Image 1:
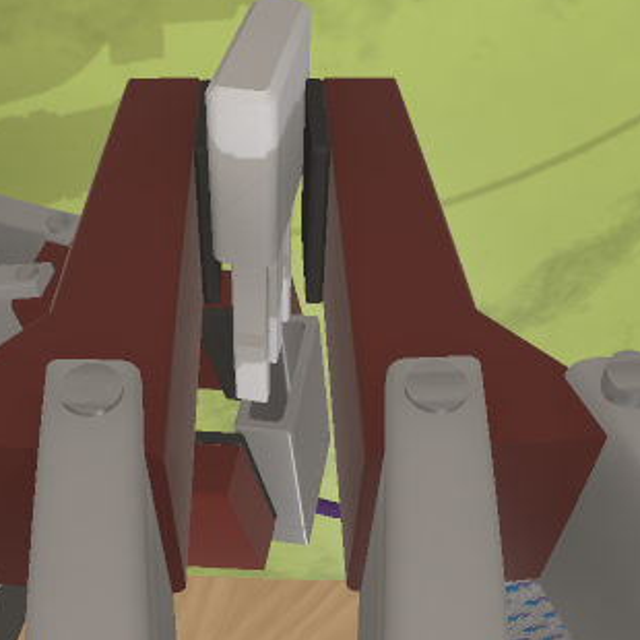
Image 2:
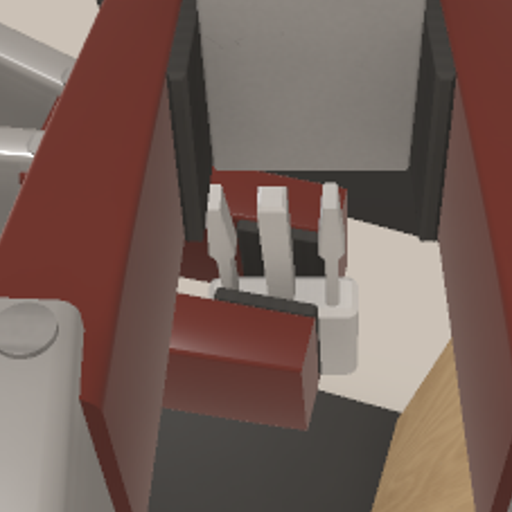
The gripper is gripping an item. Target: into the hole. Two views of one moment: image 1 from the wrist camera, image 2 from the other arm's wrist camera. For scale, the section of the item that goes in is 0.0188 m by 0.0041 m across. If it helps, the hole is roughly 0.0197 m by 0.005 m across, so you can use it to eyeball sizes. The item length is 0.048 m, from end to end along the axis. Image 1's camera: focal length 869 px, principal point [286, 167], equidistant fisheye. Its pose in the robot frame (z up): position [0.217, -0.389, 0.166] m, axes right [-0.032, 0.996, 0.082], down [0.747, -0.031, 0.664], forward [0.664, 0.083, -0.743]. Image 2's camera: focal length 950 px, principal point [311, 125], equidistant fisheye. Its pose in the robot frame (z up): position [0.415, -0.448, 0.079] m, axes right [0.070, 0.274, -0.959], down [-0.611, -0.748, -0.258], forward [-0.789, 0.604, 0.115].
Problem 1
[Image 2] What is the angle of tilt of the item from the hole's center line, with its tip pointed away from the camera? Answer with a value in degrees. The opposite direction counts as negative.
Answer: -6

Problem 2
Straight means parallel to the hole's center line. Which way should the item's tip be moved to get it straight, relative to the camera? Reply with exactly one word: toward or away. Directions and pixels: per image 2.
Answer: away

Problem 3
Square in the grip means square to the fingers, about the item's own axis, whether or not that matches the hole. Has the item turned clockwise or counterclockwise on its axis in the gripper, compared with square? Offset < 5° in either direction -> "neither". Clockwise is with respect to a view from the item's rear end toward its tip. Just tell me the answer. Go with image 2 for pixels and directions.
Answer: Clockwise

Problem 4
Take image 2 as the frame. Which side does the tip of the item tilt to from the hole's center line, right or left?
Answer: Left

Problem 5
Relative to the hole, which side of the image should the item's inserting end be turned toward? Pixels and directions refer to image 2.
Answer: Right

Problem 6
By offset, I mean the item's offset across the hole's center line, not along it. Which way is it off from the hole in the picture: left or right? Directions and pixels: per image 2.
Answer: Left
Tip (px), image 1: [264, 353]
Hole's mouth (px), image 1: [278, 368]
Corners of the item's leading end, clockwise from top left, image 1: [262, 308], [290, 312], [266, 402], [236, 398]
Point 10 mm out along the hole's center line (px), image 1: [271, 322]
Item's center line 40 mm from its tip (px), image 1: [263, 101]
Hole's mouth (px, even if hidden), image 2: [311, 147]
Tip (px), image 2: [271, 196]
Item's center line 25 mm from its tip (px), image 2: [282, 293]
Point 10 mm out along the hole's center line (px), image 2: [311, 201]
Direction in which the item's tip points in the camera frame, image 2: [-0.03, -0.64, -0.77]
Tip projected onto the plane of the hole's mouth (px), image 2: [269, 147]
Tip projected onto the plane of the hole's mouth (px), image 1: [271, 394]

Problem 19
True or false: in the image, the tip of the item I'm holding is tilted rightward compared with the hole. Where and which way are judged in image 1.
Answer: False

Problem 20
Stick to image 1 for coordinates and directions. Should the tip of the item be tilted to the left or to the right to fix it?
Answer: The tip should be tilted to the right.
